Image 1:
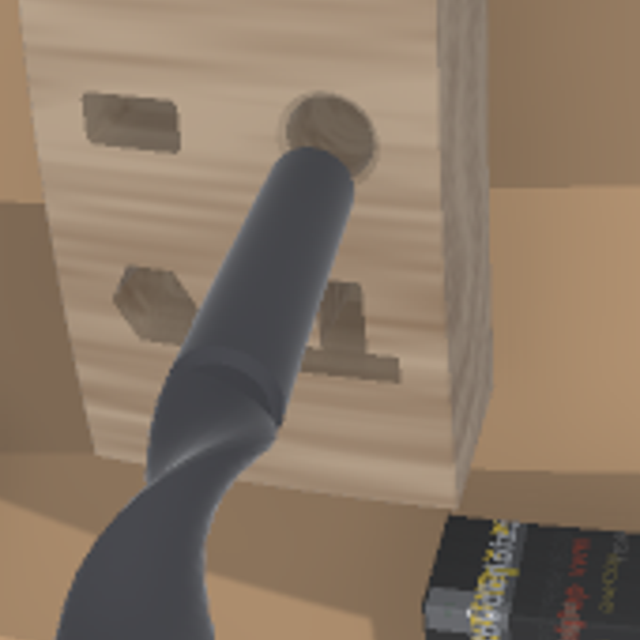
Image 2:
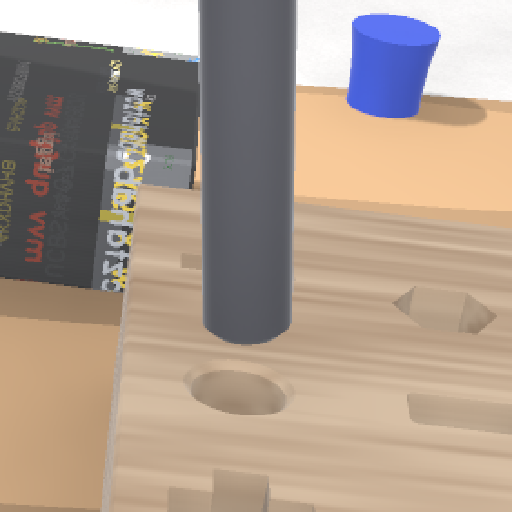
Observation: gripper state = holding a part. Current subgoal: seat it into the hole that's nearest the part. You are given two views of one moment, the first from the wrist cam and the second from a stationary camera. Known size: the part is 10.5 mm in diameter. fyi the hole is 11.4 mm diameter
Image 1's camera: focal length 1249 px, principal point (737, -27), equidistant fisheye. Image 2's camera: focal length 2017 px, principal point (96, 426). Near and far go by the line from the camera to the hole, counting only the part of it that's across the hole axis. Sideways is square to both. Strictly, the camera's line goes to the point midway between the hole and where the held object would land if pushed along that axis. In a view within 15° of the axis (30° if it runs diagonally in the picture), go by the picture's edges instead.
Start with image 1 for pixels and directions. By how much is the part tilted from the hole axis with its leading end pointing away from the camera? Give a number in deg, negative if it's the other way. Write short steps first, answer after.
Leading end at (312, 185)
50 mm back along its center line: (217, 419)
If it were straight, that would be at (143, 433)
The difference has a component of 50.1 px toward the camera
At about 8.23 px/mm, that's 50.1 / 8.23 = 6.1 mm
Its rear end leans asin(6.1 / 50) = 7° that way, so its leading end points away from the camera
=> 7
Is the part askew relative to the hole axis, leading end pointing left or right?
Left
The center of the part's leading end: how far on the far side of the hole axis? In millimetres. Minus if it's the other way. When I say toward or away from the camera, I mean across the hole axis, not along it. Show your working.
Image 1: leading end at (312, 185), hole at (327, 141)
Image 2: leading end at (247, 326), hole at (239, 386)
Let g be the gap along the axis, d the offset away from image 1's camera, and s the offset to the right in image 1
s ≈ 1.6 mm
In image 1 it looks 5.2 mm out along the axis: 0.5 g + 0.87 d - 0.01 s = 5.2
In image 2 it looks 7.1 mm out along the axis: 0.88 g + 0.41 d + 0.25 s = 7.1
Solving: g = 6.6 mm, d = 2.2 mm
=> 2.2
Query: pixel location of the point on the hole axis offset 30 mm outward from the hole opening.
(242, 258)
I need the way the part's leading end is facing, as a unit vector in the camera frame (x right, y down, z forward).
[-0.15, -0.23, 0.96]
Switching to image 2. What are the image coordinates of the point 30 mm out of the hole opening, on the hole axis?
(277, 151)
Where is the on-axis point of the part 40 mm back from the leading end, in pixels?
(247, 1)
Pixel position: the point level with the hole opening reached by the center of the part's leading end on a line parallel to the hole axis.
(239, 375)
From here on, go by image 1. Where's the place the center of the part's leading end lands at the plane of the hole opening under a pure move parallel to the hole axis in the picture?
(328, 162)
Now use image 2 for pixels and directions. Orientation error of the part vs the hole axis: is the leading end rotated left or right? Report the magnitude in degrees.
Right, 8°
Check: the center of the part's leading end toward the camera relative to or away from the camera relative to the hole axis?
Away
